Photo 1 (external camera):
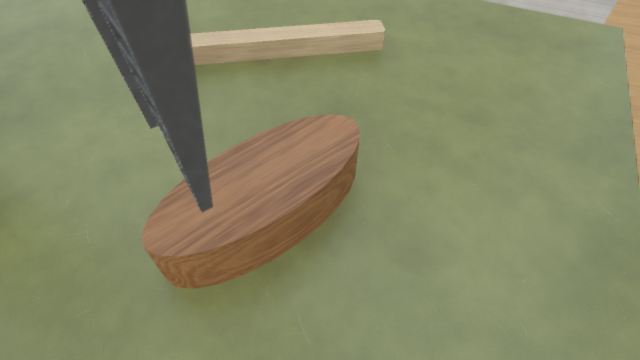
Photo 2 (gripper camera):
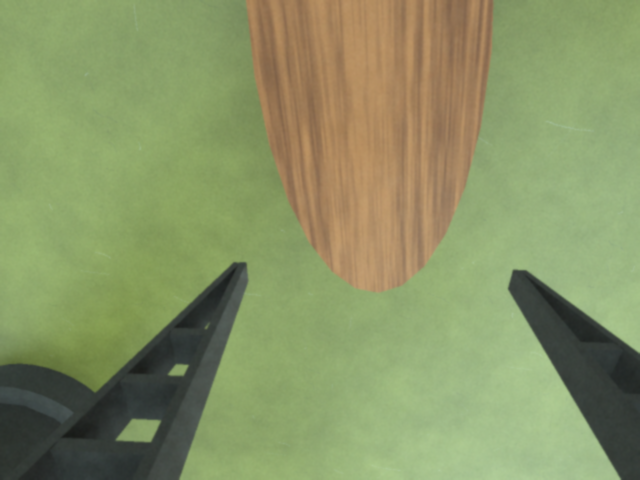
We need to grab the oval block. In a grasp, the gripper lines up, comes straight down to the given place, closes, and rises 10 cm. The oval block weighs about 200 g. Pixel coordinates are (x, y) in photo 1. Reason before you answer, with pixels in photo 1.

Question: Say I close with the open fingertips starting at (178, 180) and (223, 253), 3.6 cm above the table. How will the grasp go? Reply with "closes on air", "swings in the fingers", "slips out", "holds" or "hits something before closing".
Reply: Way in: clear.
The fingers overlap it by 0.5 cm from their tips.
Width at the pads: 5.6 cm
Once gripped, the pads press on it about 20° from head-on.
Weight: about 200 g
Center of mass: (266, 194), 4.5 cm horizontally from the middle of where it's gripped
The pads can hold that.
Answer: holds
